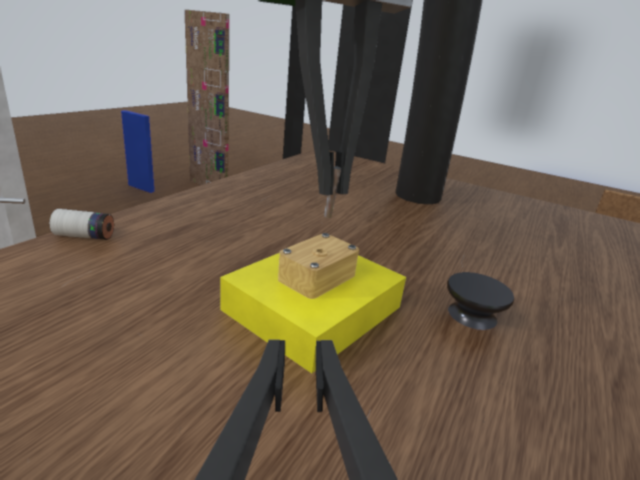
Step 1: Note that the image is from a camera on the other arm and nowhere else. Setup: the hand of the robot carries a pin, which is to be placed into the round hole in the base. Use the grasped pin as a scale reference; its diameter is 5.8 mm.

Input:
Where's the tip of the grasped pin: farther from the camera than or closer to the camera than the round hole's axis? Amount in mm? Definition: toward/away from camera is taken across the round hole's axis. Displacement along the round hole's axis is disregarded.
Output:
Farther, 1.2 mm
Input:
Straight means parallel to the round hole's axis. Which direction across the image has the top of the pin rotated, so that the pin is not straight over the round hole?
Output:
Right
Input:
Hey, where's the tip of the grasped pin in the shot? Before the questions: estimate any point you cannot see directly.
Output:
(327, 216)
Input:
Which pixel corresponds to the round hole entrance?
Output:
(320, 250)
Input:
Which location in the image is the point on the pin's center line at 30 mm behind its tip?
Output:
(335, 178)
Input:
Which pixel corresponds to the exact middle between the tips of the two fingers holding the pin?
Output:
(333, 193)
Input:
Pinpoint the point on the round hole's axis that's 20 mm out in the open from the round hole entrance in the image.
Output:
(323, 226)
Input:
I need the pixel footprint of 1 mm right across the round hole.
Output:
1.3
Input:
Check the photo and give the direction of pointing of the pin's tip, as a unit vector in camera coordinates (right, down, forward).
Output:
[-0.17, 0.87, 0.47]
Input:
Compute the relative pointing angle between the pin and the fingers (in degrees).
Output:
16°
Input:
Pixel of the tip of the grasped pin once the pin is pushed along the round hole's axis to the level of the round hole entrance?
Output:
(323, 250)
